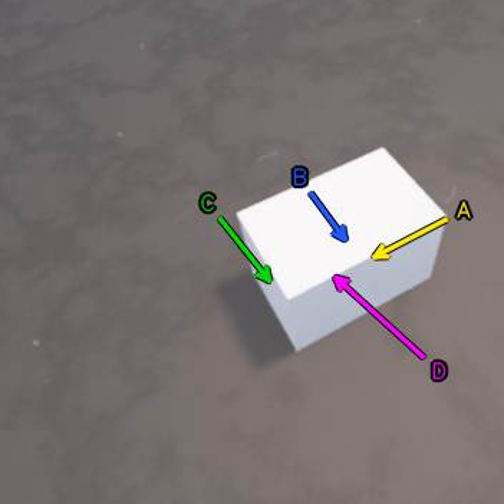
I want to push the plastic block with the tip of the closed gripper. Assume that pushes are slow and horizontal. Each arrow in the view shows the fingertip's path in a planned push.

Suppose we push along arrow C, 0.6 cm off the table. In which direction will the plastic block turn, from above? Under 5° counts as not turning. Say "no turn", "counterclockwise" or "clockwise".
counterclockwise
